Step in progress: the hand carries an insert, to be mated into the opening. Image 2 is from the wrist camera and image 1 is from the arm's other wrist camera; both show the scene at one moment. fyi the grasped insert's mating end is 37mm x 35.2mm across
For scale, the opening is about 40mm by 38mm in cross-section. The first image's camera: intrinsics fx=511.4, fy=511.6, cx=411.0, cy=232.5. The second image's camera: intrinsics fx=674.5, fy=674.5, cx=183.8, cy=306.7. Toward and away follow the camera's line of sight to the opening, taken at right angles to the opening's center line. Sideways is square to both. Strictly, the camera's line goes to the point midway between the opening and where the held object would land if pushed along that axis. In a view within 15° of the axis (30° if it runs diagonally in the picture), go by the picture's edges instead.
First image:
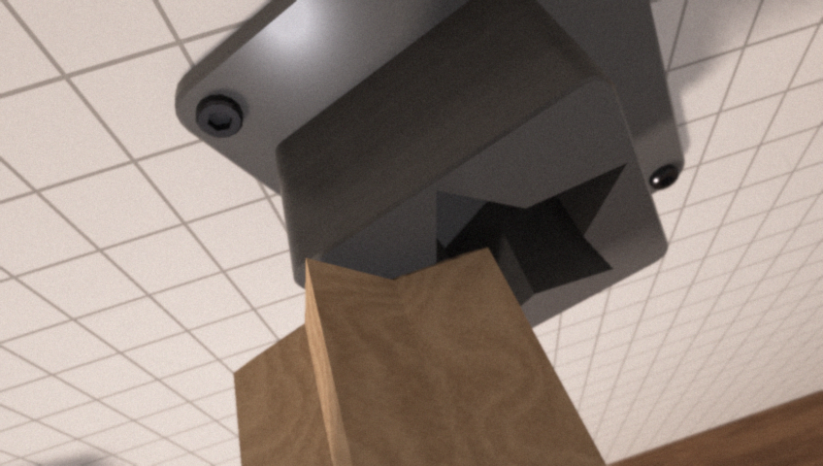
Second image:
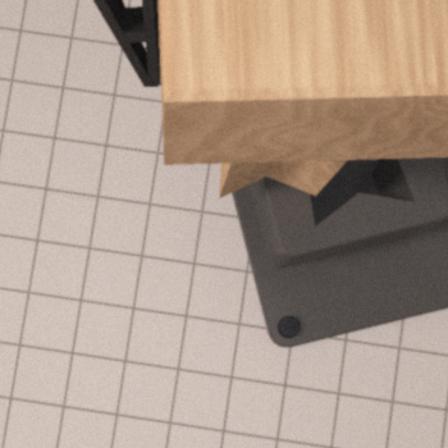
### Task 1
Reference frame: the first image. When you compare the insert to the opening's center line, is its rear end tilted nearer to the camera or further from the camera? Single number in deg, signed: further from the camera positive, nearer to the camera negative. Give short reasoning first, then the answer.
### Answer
If it were straight, the insert would be seen about 59° from end-on
It's seen about 58° from end-on
Its rear end leans 59 - 58 = 1° nearer to the camera, so its tip points further from the camera
So: -1
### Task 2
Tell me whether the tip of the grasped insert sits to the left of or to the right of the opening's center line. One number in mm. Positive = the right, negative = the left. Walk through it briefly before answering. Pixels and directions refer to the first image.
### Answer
Tip at [374, 323], opening at [507, 265]
Gap along the axis ≈ 2.0 mm
Pushed straight in, it lands at [371, 311]
Its miss has a component of 143.7 px to the left
Scale that way ≈ 7.05 px/mm
Offset = 143.7 / 7.05 = 20.4 mm
So: -20.4
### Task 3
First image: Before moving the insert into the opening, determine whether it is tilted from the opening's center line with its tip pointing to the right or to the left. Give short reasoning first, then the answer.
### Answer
Tip at [374, 323]
10 mm back along its center line: [394, 388]
If it were straight, that would be at [391, 390]
The difference has a component of 3.3 px to the right
At about 7.89 px/mm, that's 3.3 / 7.89 = 0.4 mm
Its rear end leans asin(0.4 / 10) = 2° that way, so its tip points to the left
So: left
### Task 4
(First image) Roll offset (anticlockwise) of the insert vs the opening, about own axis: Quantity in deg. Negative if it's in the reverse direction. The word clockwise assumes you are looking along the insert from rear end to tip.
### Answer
-12
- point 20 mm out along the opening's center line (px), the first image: [571, 395]
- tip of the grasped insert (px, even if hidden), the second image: [263, 133]
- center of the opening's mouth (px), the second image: [346, 147]
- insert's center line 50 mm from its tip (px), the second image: [307, 31]
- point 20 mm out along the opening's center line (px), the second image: [367, 117]
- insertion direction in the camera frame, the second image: [0.01, 0.07, 1.00]
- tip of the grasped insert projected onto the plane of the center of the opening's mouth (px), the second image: [262, 136]
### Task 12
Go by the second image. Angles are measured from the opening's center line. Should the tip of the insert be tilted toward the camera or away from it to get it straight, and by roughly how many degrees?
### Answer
Away from the camera, 2°
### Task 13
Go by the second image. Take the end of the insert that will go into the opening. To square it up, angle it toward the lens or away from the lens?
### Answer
Away from the lens
